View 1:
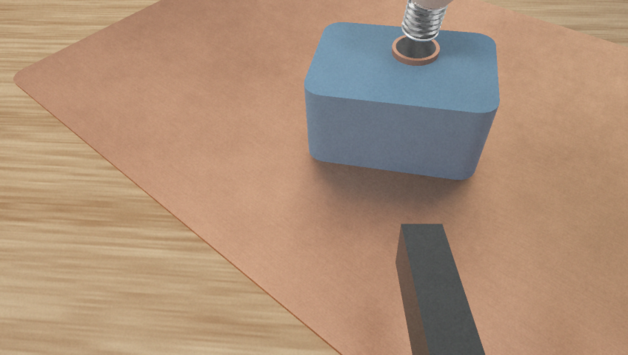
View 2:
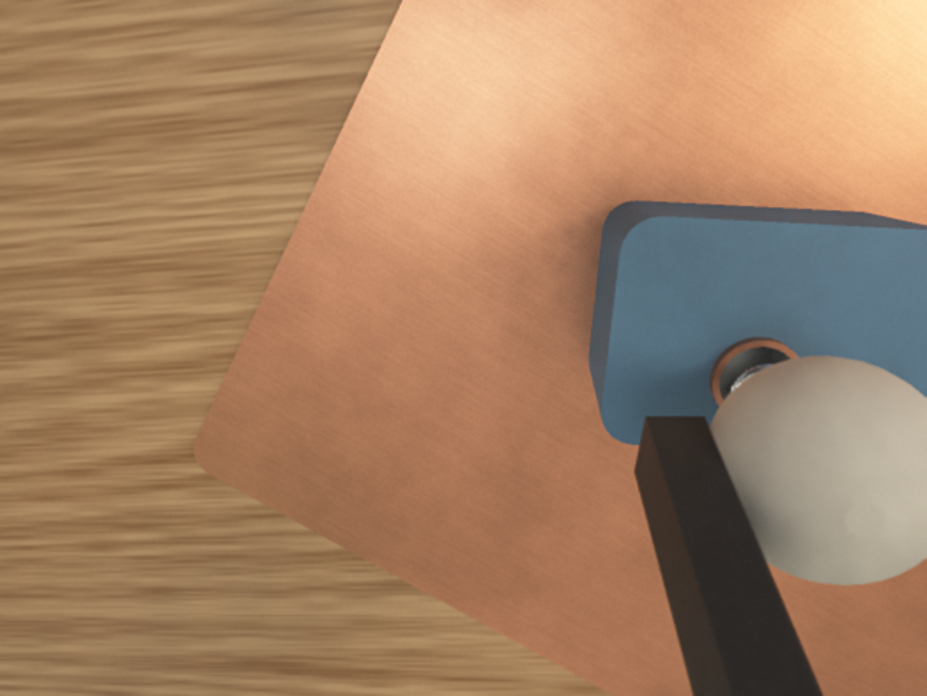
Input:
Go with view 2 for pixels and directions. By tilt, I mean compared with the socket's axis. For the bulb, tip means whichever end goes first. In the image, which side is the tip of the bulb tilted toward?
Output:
Right

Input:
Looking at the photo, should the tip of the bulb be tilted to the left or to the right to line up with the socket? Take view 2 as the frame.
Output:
To the left.

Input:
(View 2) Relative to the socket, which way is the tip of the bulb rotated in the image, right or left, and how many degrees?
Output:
Right, 6.3 degrees

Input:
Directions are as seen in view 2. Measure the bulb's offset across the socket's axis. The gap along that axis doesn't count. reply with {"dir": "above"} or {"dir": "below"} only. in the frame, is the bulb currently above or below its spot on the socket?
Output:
{"dir": "below"}

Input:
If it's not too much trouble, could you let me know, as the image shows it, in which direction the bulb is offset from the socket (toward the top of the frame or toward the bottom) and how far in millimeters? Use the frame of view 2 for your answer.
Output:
Toward the bottom of the frame, 0.7 mm

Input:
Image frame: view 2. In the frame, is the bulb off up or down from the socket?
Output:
down

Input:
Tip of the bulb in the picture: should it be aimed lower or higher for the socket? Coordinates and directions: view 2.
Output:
higher

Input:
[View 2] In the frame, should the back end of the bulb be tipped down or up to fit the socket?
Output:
down
